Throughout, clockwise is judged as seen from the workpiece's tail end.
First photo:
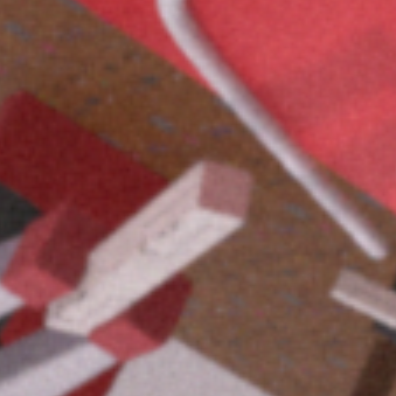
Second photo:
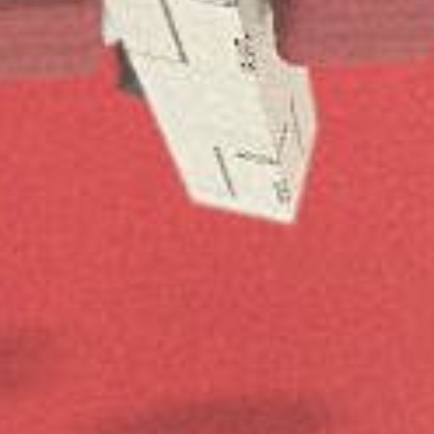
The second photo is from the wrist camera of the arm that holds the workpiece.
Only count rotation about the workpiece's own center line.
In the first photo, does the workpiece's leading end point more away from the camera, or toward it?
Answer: Toward

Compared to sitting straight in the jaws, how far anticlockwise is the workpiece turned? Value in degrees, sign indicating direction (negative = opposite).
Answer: -16.9
